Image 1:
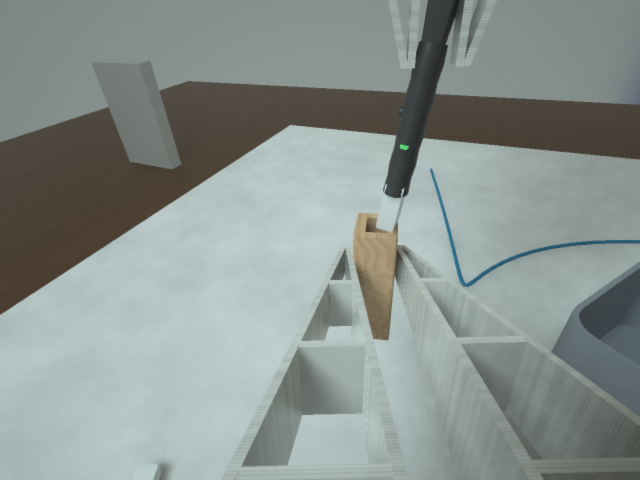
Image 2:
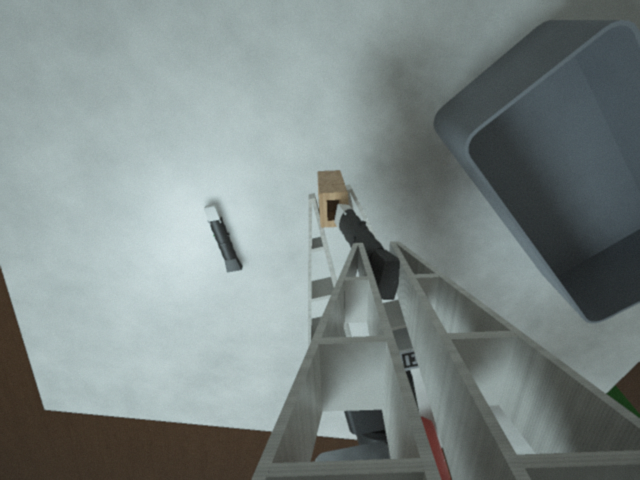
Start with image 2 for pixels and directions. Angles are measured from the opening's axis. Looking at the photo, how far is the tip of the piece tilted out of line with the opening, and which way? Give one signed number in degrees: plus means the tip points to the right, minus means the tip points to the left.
-9°

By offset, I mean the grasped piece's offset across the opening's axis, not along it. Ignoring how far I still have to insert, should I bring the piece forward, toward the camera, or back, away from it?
I should bring it forward.

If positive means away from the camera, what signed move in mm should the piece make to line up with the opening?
-2.0 mm

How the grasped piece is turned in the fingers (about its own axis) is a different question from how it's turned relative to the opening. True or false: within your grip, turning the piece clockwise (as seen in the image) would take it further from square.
True

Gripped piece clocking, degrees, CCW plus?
-12°

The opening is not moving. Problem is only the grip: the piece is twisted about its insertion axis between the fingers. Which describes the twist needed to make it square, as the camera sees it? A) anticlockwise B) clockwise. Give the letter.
A

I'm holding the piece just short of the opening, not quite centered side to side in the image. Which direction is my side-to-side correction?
Leftward.

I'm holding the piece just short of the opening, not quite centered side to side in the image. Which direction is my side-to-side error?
Rightward.

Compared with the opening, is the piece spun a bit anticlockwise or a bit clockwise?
clockwise
